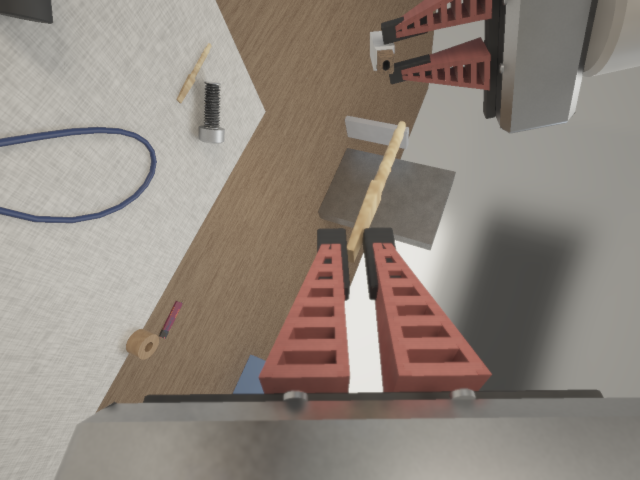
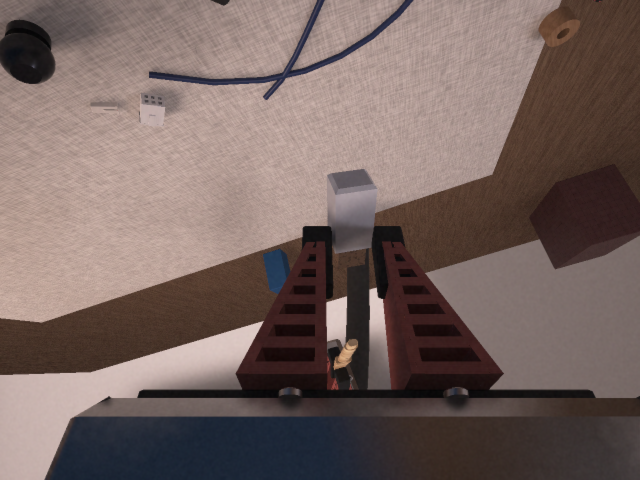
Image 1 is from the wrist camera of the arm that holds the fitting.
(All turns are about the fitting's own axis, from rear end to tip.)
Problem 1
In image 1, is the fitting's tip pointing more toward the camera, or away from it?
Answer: away
